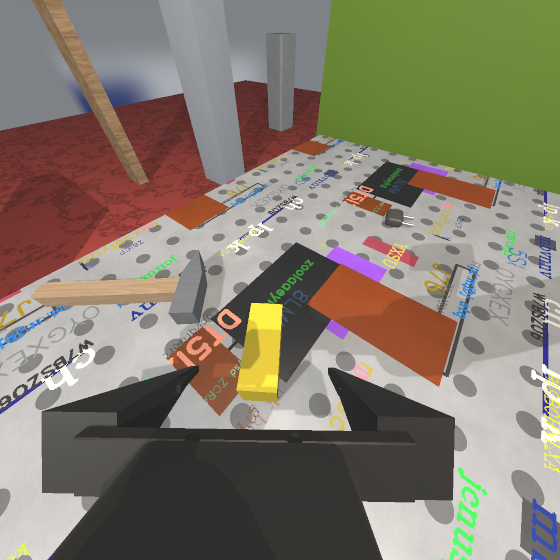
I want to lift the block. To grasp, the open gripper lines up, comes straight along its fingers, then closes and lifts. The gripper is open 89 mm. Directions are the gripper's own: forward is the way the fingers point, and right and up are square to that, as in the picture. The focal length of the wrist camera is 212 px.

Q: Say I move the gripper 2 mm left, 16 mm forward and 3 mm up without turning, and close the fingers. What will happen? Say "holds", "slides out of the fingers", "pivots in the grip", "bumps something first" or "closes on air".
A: holds

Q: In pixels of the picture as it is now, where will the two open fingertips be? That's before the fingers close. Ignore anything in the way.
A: (205, 355) and (320, 357)

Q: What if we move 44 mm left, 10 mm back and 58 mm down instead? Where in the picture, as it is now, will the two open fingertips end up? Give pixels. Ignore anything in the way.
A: (125, 463) and (262, 465)

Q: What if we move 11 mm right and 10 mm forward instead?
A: (219, 362) and (340, 364)

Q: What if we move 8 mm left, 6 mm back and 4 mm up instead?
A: (183, 365) and (317, 367)

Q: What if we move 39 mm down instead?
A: (199, 424) and (326, 426)
